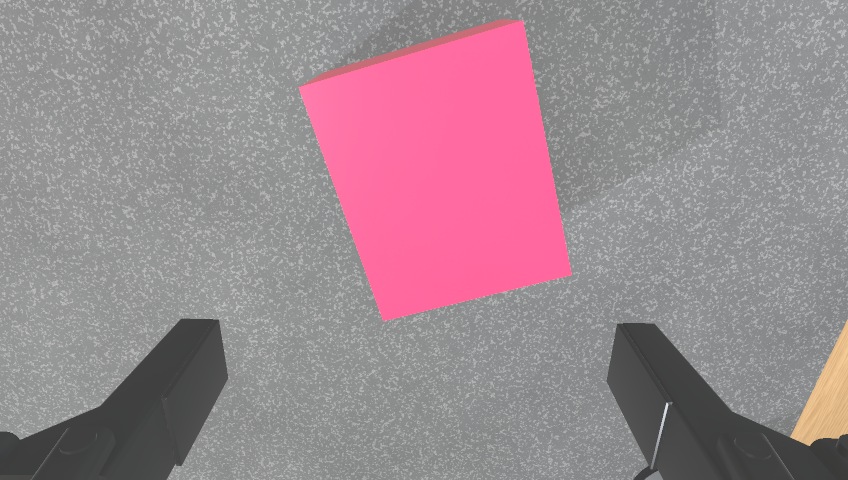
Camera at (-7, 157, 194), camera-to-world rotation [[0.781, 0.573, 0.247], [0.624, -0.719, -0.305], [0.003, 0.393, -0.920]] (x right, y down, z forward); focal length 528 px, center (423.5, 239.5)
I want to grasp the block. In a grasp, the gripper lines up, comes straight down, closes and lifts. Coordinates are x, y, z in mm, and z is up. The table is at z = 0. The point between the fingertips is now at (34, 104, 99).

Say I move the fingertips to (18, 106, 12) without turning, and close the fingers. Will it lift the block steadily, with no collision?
No

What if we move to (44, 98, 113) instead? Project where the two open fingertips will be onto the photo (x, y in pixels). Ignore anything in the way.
(229, 436) and (645, 440)

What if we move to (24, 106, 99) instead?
(187, 321) and (584, 325)

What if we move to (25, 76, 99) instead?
(127, 413) and (493, 416)

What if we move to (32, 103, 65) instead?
(260, 276) and (563, 279)

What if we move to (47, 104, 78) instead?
(296, 328) and (619, 331)

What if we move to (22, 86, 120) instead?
(75, 448) and (529, 452)
